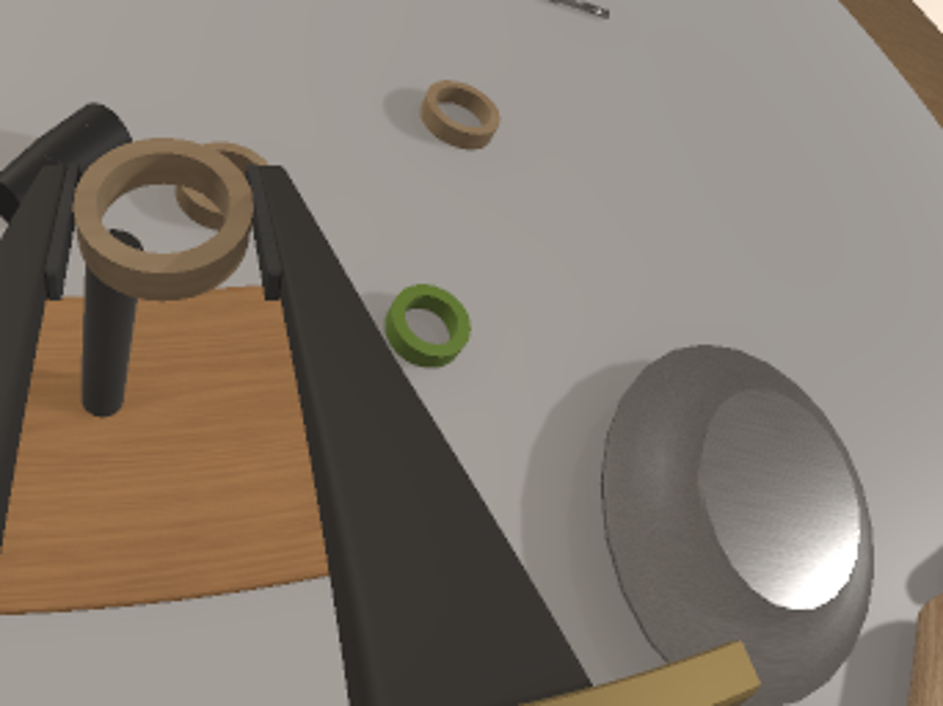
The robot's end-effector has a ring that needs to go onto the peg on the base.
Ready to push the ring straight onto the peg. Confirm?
Not yet. Swing the ring's upper end 6° right, pivoting on its leading end. Move the ring 8 mm left. Then push it straight on.
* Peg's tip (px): (114, 251)
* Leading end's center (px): (163, 230)
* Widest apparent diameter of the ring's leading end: 171 px
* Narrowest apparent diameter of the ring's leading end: 133 px
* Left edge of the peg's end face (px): (86, 248)
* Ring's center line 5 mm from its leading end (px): (163, 212)
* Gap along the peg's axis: 7 mm
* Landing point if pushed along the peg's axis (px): (159, 253)
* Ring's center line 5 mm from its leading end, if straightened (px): (166, 212)
